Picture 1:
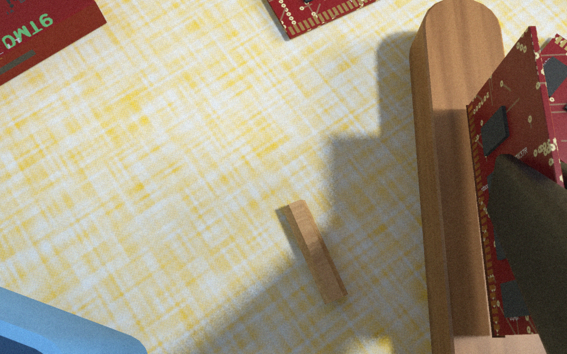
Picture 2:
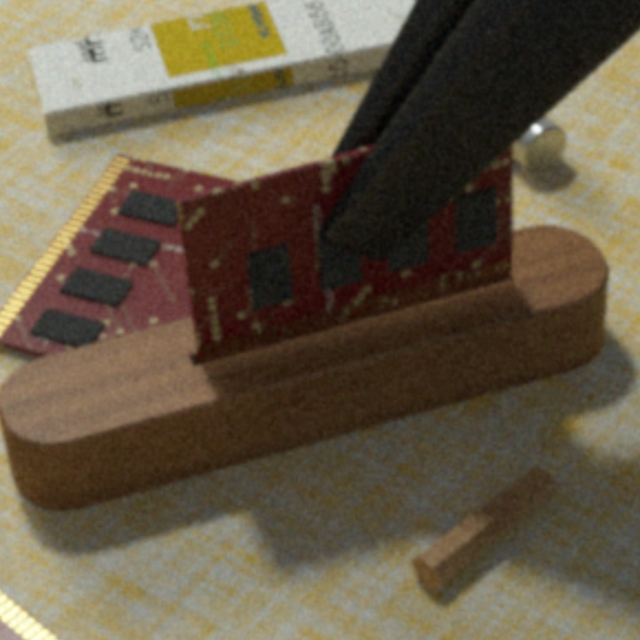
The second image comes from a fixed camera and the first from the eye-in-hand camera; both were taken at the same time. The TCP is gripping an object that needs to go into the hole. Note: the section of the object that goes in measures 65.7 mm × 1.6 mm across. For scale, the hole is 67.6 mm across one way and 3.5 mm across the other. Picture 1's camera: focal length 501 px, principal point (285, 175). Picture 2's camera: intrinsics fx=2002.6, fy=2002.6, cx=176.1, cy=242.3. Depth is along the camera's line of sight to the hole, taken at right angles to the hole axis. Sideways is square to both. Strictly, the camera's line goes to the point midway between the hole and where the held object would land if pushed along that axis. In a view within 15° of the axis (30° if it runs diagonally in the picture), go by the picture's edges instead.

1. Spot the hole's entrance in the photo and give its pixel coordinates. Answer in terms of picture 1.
(484, 213)
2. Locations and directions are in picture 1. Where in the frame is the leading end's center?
(482, 212)
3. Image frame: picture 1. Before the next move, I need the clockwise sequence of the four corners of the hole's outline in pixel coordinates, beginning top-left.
(465, 105), (477, 105), (505, 337), (492, 337)
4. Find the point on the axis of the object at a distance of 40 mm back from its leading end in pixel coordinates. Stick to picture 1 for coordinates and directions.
(555, 164)
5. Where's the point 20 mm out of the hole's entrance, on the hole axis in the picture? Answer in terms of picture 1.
(515, 194)
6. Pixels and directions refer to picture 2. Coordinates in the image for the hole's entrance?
(352, 316)
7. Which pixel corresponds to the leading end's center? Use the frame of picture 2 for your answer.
(356, 312)
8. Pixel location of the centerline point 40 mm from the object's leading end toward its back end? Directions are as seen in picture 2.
(346, 157)
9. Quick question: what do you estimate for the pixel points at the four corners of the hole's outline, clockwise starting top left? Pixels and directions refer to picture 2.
(188, 355), (507, 268), (514, 279), (193, 366)
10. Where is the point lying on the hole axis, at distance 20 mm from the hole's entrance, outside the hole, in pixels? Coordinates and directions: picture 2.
(349, 241)
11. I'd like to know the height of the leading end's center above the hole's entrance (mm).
2.0 mm
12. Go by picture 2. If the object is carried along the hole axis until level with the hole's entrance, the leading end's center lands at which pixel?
(356, 320)
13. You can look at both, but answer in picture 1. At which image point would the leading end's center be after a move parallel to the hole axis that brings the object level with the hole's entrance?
(480, 214)
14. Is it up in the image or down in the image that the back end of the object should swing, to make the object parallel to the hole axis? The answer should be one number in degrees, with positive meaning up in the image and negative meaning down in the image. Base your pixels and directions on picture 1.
-1
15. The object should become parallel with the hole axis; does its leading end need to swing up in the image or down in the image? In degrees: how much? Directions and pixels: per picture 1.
up, 1°
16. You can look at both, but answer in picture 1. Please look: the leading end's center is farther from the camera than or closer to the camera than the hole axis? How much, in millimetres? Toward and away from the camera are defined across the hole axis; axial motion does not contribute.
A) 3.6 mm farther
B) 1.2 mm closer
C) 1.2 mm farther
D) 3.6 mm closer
B
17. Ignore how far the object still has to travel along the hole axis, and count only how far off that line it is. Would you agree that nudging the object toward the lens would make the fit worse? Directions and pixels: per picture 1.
Yes
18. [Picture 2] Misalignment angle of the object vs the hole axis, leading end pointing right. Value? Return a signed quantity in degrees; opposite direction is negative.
1
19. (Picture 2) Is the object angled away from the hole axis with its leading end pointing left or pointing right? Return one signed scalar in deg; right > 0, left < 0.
1
